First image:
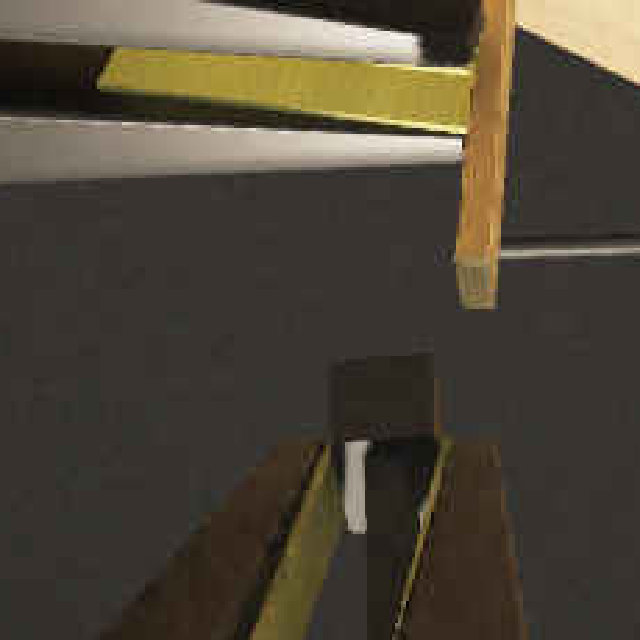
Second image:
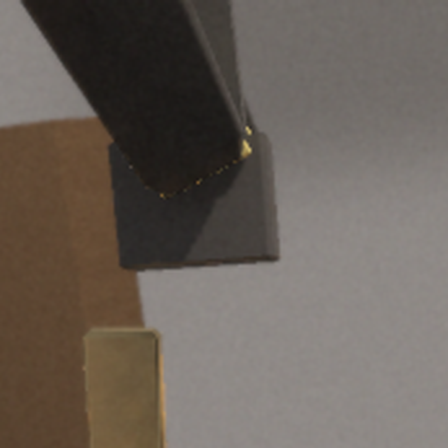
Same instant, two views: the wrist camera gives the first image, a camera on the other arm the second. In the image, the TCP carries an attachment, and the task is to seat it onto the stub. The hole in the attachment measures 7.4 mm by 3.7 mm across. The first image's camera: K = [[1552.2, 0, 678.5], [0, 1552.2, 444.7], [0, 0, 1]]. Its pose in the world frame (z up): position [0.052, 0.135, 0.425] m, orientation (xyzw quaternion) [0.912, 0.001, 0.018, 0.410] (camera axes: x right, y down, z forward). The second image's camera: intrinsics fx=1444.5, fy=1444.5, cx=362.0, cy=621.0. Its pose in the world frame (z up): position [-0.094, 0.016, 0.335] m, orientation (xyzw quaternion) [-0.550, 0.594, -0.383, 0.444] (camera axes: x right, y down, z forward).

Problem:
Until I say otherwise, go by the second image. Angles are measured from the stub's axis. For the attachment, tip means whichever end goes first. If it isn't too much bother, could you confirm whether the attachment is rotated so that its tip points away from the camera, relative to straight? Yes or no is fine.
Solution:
No
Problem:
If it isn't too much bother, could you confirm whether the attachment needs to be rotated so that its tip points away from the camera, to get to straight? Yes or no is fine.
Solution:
Yes
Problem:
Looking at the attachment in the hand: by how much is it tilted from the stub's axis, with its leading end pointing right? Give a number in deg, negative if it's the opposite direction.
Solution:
+3
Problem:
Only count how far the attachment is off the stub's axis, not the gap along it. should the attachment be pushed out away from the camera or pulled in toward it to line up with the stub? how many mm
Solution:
pushed out away from the camera, 9 mm
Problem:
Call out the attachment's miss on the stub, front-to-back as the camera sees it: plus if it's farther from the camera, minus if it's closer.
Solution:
-9 mm
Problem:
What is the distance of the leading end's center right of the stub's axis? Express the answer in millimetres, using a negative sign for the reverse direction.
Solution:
+7
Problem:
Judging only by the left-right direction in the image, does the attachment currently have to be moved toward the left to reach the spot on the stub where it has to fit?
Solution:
Yes
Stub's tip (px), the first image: x=475, y=288
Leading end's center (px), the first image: x=389, y=401
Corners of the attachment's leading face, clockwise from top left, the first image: x=329, y=359, x=431, y=350, x=446, y=441, x=350, y=450
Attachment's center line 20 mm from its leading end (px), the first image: x=394, y=581
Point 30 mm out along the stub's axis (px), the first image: x=452, y=576
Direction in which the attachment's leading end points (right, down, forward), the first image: [-0.13, -0.77, 0.63]
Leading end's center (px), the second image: x=202, y=265
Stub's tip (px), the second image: x=122, y=329
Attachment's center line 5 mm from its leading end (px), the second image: x=197, y=203
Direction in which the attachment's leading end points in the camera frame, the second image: [0.07, 0.97, 0.21]
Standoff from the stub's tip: 6 mm
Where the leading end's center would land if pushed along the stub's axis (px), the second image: x=205, y=342
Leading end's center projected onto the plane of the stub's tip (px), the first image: x=396, y=347
